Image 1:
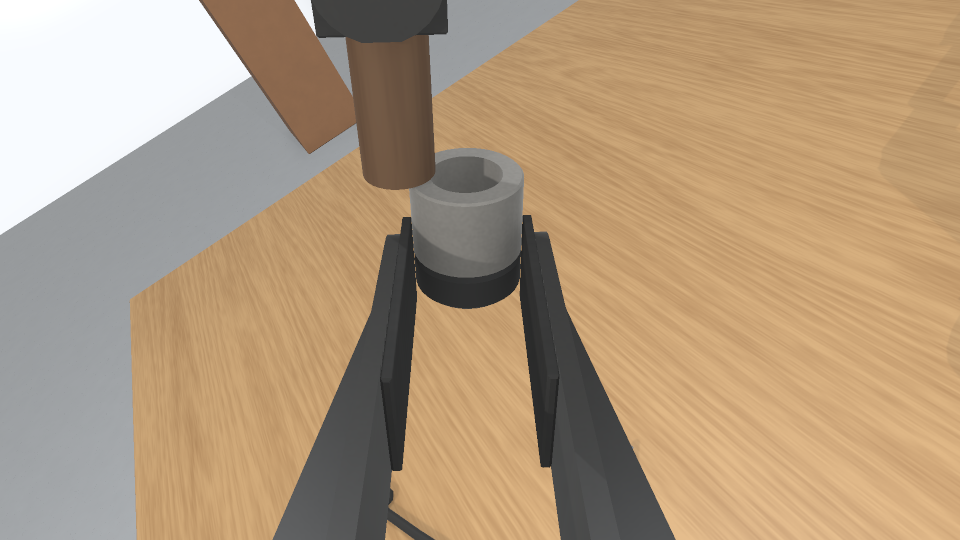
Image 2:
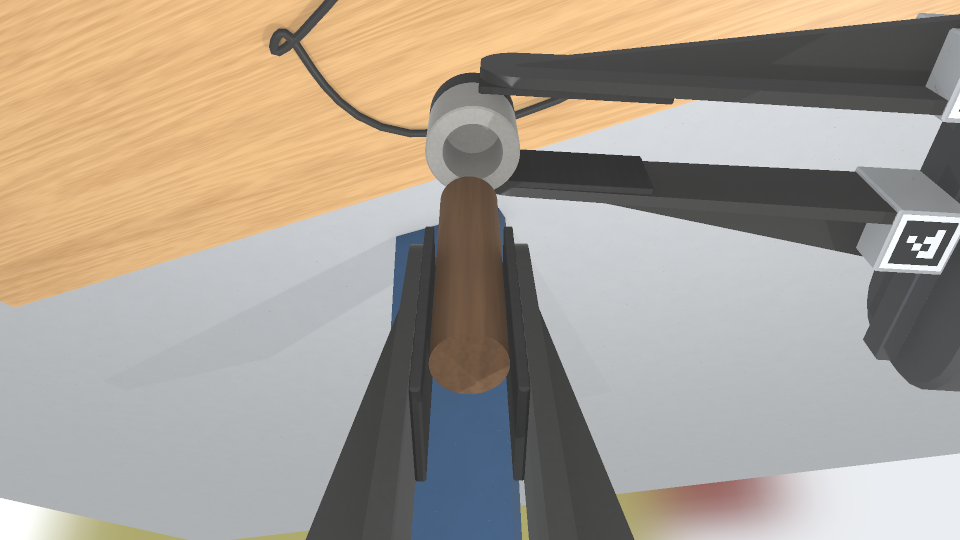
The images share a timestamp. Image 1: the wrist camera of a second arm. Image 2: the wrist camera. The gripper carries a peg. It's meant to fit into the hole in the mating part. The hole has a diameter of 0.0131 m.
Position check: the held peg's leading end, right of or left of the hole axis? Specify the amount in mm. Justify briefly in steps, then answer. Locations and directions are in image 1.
Tip at (399, 171), hole at (466, 173)
Gap along the axis ≈ 0.5 mm
Pushed straight in, it lands at (399, 173)
Its miss has a component of 66.5 px left
Scale that way ≈ 5.65 px/mm
Offset = 66.5 / 5.65 = 11.8 mm
Answer: 11.8 mm left

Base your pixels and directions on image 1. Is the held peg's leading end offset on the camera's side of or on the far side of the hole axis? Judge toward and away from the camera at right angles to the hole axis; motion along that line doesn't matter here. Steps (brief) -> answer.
Image 1: tip at (399, 171), hole at (466, 173)
Image 2: tip at (468, 202), hole at (472, 152)
Let g be the gap along the axis, d the offset away from image 1's camera, and s the offset to the right in image 1
s ≈ -11.8 mm
In image 1 it looks 0.7 mm out along the axis: 0.87 g + 0.49 d + 0.03 s = 0.7
In image 2 it looks -1.0 mm across the axis (right is positive): -1.0 d = -1.0
Solving: g = 0.6 mm, d = 1.0 mm
Answer: Far side
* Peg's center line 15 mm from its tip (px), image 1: (392, 90)
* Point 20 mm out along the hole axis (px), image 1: (464, 63)
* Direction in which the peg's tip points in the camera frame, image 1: [0.01, 0.79, 0.61]
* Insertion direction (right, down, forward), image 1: [0.00, 0.79, 0.61]
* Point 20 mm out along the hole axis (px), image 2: (473, 195)
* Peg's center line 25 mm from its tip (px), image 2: (469, 263)
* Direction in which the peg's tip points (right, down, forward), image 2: [-0.01, -0.56, 0.83]
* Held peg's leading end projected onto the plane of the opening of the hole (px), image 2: (468, 201)
